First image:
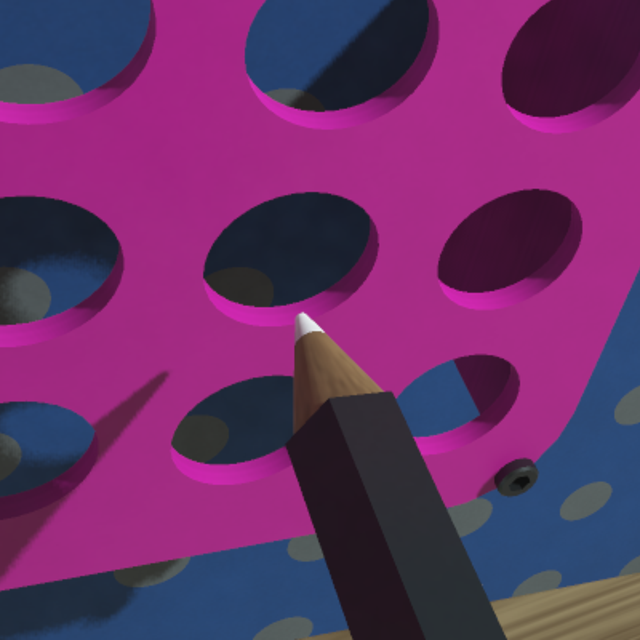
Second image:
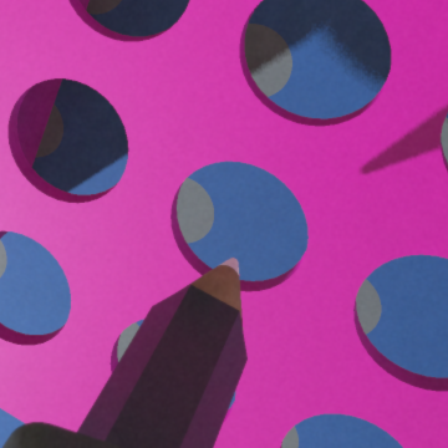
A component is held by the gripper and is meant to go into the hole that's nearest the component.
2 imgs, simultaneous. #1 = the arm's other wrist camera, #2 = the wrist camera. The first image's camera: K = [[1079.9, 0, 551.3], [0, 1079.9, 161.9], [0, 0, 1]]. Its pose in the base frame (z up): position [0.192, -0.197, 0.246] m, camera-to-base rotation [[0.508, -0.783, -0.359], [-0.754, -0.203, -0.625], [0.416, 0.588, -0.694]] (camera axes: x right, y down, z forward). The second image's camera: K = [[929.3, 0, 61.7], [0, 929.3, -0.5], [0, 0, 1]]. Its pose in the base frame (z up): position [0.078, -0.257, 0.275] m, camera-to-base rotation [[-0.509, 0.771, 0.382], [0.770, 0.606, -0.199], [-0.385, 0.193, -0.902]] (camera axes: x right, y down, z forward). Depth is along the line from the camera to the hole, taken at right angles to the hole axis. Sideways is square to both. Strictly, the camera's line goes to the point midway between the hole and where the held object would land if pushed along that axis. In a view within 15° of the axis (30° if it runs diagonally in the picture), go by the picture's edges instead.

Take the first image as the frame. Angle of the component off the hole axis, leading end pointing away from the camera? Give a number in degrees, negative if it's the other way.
2
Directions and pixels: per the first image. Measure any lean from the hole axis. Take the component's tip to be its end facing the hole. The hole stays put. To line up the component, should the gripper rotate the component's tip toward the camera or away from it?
Rotate the tip 2° toward the camera.
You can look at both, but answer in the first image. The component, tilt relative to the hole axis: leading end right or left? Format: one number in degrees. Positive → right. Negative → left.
-1
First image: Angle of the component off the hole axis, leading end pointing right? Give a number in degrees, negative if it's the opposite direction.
-1
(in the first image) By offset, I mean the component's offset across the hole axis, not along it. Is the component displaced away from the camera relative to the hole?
No
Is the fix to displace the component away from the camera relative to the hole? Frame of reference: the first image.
Yes
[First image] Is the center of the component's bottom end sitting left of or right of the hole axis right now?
left
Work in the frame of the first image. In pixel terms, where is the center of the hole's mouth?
(294, 261)
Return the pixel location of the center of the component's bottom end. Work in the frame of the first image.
(301, 317)
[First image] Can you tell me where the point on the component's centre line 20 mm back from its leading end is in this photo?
(367, 482)
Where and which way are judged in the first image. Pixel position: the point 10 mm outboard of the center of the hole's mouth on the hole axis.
(321, 332)
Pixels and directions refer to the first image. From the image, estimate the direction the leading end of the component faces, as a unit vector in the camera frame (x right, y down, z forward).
[-0.43, -0.55, 0.71]
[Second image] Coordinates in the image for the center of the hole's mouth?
(237, 227)
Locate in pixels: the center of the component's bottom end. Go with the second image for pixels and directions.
(233, 262)
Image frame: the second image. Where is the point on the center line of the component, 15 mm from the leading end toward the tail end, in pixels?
(199, 332)
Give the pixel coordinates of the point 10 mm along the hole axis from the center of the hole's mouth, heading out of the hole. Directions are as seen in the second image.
(218, 262)
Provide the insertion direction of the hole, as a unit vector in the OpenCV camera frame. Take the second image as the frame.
[0.39, -0.19, 0.90]
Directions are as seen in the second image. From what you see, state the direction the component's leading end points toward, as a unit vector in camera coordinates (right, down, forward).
[0.40, -0.23, 0.89]
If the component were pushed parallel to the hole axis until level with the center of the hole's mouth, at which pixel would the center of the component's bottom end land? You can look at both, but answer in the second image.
(247, 233)
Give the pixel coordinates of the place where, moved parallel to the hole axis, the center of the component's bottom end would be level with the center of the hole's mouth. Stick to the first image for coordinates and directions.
(280, 261)
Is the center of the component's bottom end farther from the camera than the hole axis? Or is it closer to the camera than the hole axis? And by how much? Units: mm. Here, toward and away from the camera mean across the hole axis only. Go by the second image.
0.1 mm farther
